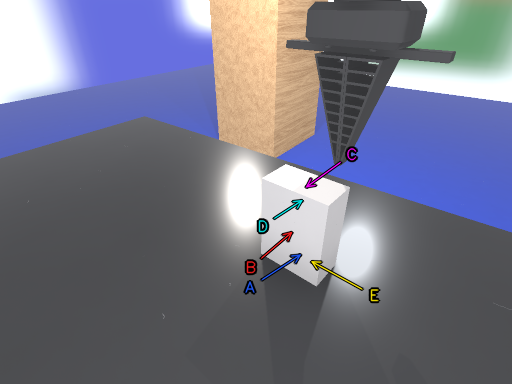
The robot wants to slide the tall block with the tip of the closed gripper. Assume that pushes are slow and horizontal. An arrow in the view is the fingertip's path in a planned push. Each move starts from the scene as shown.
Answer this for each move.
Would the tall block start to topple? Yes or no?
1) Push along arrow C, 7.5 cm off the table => Yes
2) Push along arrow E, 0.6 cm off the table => No
